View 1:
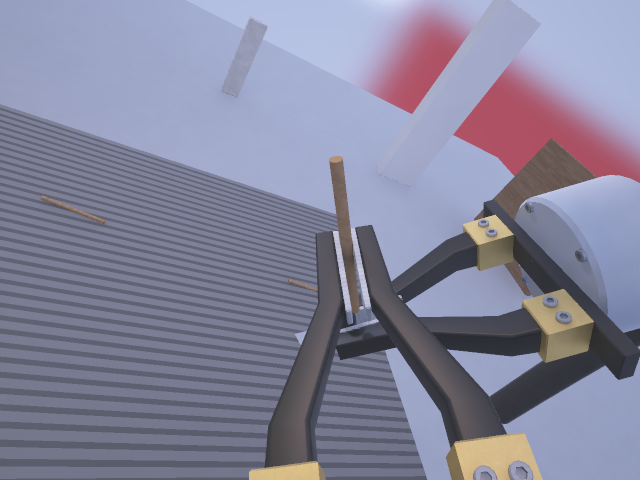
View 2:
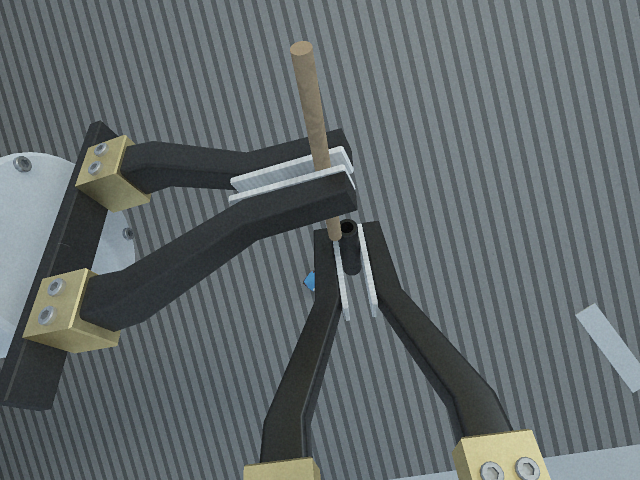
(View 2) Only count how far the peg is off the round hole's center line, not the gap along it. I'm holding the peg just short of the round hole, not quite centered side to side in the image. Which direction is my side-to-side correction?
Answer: Rightward.

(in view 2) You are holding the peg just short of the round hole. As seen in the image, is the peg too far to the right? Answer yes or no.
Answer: No

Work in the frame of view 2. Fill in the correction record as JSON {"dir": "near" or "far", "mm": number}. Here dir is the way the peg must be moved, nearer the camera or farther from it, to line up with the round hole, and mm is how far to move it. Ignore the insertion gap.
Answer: {"dir": "far", "mm": 3}
